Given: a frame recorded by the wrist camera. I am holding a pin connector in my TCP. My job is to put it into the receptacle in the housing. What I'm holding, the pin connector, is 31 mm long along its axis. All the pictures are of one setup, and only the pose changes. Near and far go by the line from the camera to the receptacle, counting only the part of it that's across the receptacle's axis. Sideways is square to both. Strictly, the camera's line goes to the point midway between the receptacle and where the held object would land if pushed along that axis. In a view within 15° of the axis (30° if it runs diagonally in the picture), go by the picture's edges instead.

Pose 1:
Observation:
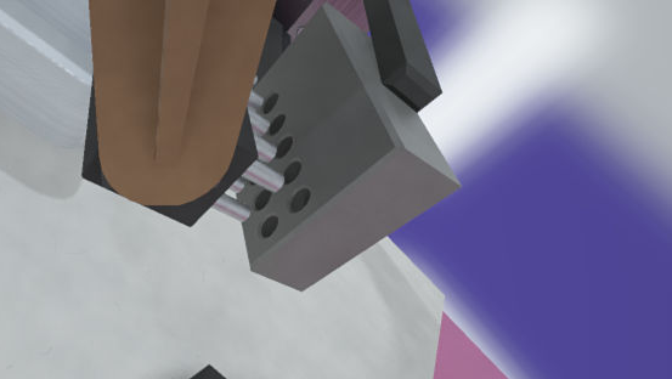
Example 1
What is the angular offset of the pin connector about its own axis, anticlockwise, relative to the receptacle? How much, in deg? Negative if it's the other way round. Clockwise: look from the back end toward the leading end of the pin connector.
0
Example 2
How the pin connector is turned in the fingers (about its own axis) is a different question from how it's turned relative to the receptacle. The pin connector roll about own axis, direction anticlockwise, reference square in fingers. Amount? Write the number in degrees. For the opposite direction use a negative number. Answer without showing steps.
0
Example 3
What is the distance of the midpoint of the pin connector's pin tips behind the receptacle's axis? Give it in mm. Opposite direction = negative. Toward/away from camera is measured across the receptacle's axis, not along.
-5.1
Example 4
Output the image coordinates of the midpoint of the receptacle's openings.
[268, 160]

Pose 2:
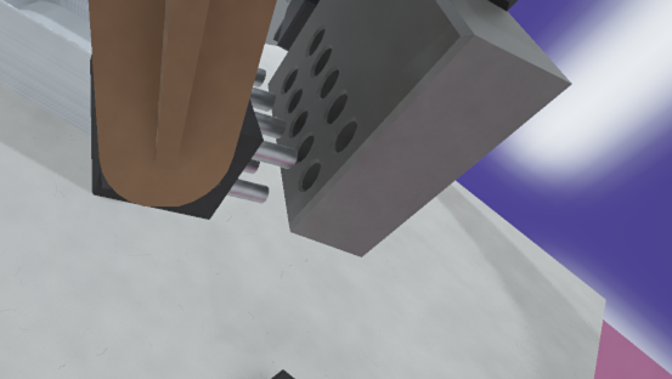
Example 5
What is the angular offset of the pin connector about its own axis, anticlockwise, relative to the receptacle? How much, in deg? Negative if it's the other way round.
0
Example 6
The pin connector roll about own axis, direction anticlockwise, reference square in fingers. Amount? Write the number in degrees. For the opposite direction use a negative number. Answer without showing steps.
0
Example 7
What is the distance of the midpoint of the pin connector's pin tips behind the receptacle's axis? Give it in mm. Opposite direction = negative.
2.8
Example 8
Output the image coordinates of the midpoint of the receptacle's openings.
[312, 103]

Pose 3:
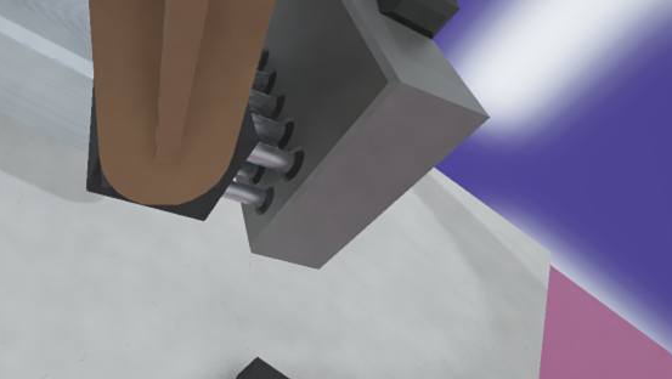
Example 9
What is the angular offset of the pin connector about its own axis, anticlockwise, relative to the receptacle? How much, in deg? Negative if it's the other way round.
0
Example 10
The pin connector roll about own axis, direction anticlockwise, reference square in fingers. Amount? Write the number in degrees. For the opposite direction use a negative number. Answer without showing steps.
0
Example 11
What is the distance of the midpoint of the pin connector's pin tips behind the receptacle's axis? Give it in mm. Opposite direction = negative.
0.0
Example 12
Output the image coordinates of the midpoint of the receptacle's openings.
[262, 126]

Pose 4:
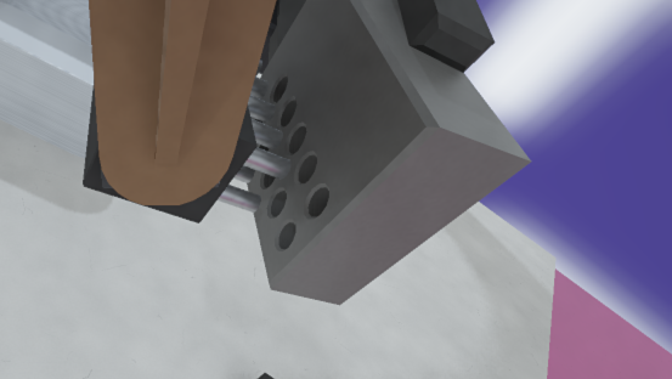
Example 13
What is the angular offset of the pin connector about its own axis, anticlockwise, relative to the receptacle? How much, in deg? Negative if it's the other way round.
0
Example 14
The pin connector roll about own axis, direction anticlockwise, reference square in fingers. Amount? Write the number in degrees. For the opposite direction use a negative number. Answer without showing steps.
0
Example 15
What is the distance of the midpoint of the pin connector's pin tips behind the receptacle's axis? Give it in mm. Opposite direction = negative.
6.7
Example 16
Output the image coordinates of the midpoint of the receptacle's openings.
[281, 157]

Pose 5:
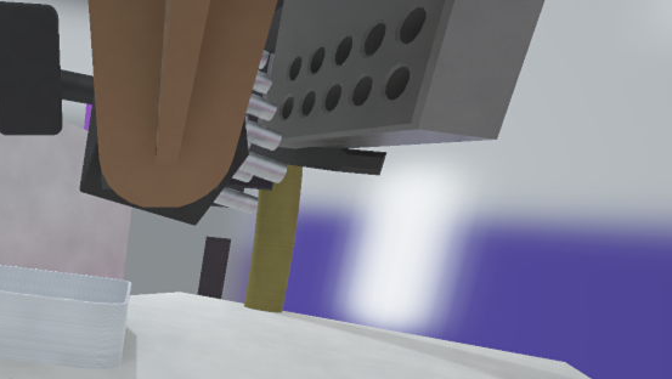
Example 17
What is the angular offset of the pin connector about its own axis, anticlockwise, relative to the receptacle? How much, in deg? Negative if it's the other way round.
-44
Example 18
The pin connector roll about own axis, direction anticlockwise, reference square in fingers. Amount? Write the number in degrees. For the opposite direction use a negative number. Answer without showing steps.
-5
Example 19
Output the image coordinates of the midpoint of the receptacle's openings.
[336, 74]

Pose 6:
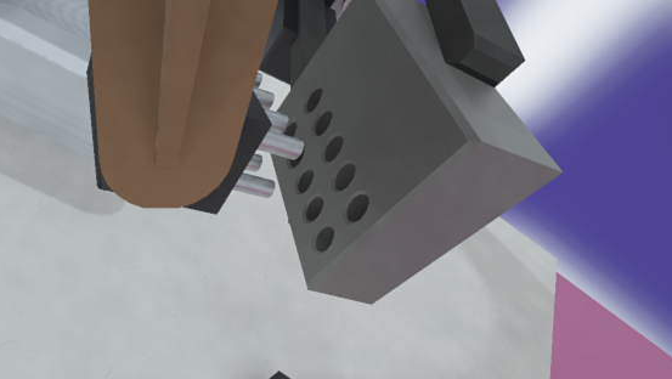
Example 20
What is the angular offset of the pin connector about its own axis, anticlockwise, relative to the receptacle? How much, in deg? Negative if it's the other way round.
6
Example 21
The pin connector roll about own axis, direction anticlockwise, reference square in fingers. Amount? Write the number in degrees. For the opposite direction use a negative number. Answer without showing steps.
6
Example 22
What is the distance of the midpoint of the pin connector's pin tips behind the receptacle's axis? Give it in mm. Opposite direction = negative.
4.9
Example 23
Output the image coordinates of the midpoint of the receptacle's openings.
[317, 164]

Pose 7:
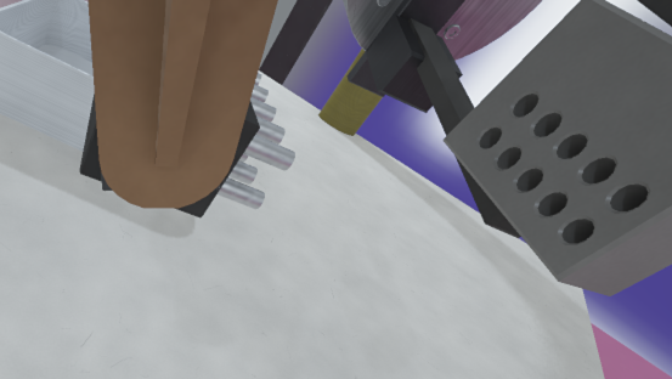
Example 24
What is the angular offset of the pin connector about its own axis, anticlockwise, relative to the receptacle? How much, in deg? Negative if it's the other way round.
3
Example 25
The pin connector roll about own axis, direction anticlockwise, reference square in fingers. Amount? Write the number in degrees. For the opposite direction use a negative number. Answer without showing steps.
7
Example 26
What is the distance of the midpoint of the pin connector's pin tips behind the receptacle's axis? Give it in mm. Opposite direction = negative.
4.6
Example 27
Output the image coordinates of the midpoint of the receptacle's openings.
[548, 163]

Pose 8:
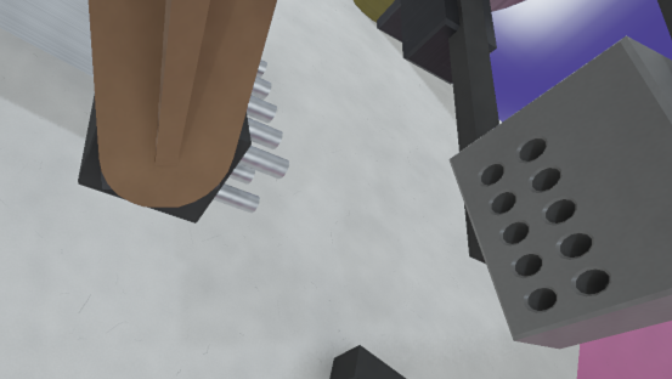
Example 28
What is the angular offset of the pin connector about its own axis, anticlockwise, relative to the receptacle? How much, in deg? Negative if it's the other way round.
9
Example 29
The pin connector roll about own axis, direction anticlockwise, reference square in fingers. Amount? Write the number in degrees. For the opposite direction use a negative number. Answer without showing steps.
0
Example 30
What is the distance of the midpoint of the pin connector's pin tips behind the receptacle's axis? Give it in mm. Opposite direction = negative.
13.1
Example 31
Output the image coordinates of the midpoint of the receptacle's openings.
[535, 222]
